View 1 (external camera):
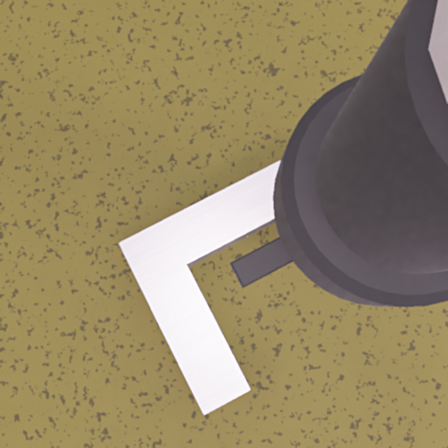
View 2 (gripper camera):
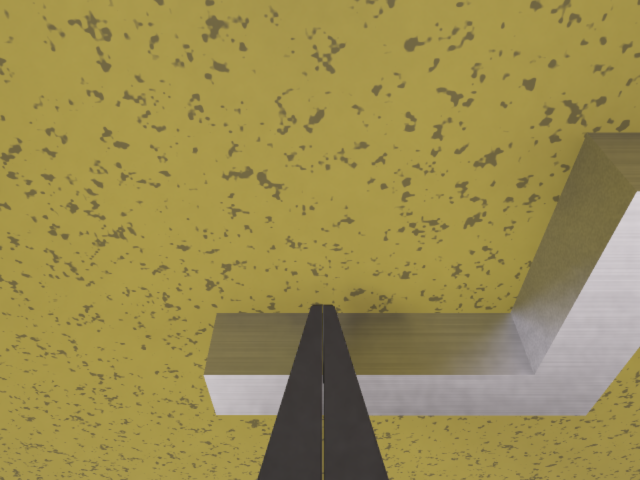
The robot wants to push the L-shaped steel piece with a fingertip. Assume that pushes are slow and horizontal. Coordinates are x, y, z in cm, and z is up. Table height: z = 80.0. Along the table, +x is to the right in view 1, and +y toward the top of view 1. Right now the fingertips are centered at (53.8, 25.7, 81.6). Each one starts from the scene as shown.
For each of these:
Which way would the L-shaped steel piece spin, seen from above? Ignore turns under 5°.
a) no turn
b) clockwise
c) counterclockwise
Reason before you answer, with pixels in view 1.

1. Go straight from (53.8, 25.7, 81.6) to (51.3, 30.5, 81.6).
Center of mass: (224, 255)
Path: (314, 242) to (262, 147)
Looking along the push, its line passes 4.2 cm right of the center of mass.
Pushing on the right turns it counterclockwise.
Answer: c

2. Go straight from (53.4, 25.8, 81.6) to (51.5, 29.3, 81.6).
Center of mass: (224, 255)
Path: (305, 239) to (267, 171)
Looking along the push, its line passes 3.9 cm right of the center of mass.
Pushing on the right turns it counterclockwise.
Answer: c

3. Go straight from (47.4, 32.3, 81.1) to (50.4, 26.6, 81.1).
Center of mass: (224, 255)
Path: (187, 118) to (245, 224)
Looking along the push, its line passes 1.7 cm left of the center of mass.
Pushing on the left turns it clockwise.
Answer: b

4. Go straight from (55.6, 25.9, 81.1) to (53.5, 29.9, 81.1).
Center of mass: (224, 255)
Path: (348, 239) to (304, 161)
Looking along the push, its line passes 5.9 cm right of the center of mass.
Pushing on the right turns it counterclockwise.
Answer: c

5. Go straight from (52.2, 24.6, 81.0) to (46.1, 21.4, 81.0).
Center of mass: (224, 255)
Path: (281, 263) to (158, 328)
Looking along the push, its line passes 1.7 cm left of the center of mass.
Pushing on the left turns it clockwise.
Answer: b

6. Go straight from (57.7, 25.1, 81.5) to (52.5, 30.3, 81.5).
Center of mass: (224, 255)
Path: (391, 253) to (286, 152)
Looking along the push, its line passes 5.9 cm right of the center of mass.
Pushing on the right turns it counterclockwise.
Answer: c

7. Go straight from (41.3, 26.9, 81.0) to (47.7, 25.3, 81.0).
Center of mass: (224, 255)
Path: (67, 219) to (192, 251)
Looking along the push, its line passes 0.2 cm right of the center of mass.
The fingertip meets that side 48° from head-on, so it slides along it, and the force ends up right of the center of mass.
That turns it counterclockwise.
Answer: c

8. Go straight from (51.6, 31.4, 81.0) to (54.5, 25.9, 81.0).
Center of mass: (224, 255)
Path: (266, 134) to (325, 239)
Looking along the push, its line passes 4.9 cm left of the center of mass.
Pushing on the left turns it clockwise.
Answer: b
